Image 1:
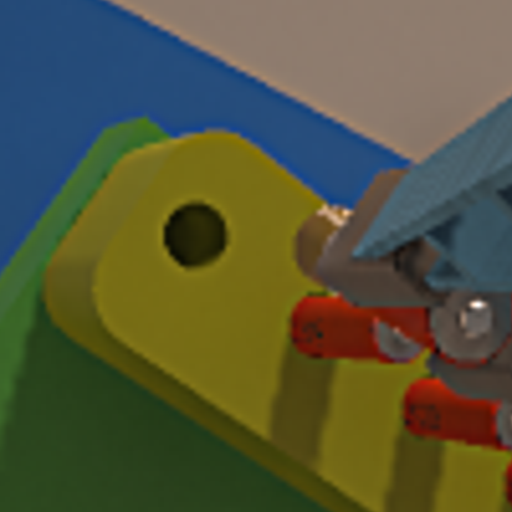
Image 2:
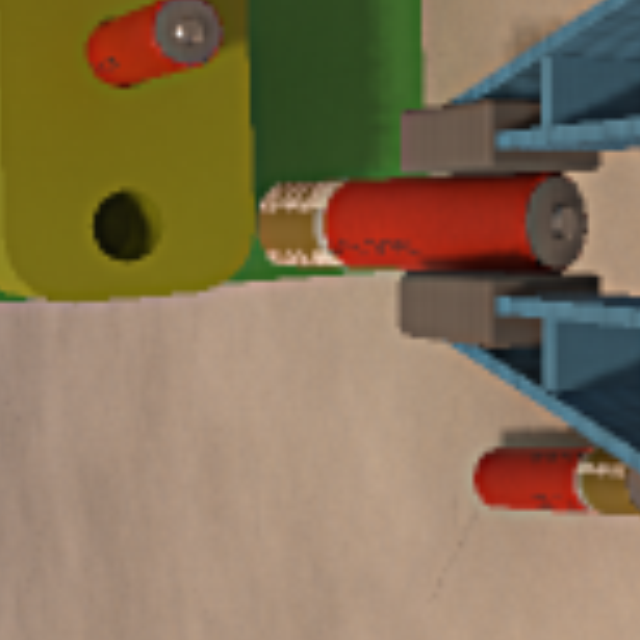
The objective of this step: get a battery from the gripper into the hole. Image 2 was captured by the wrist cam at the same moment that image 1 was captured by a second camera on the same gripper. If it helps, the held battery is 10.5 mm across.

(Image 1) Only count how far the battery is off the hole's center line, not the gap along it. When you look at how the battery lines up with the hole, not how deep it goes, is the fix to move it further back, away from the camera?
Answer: Yes

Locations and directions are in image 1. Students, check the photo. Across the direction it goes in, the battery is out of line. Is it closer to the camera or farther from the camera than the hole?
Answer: Closer

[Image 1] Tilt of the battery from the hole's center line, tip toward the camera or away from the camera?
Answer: away

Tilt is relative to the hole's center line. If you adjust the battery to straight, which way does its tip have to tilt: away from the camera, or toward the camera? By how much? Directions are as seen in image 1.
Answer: Toward the camera, 9 degrees

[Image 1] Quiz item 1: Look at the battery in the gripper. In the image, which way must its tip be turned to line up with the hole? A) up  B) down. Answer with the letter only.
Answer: B

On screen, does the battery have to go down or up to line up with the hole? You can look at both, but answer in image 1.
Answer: Up

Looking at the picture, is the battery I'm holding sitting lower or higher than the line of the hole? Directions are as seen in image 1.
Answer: lower
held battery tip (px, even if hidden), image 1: (331, 245)
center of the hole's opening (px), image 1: (196, 235)
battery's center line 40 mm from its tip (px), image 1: (457, 308)
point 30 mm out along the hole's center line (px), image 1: (274, 229)
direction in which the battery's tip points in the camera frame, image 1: [-0.42, -0.14, 0.90]
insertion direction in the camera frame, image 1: [-0.55, 0.05, 0.83]
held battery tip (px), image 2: (289, 224)
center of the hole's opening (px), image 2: (128, 225)
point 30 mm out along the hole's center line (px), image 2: (198, 226)
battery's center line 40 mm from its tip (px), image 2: (528, 222)
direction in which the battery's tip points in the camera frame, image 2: [-0.73, 0.05, 0.68]
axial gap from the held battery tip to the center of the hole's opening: 51.4 mm
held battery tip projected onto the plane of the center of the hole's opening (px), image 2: (150, 224)
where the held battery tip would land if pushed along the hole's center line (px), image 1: (184, 254)

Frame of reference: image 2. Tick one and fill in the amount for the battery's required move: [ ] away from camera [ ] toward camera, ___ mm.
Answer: Toward camera, 3.6 mm

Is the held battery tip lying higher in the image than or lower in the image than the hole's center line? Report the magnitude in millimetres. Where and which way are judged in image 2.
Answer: higher, 0.2 mm
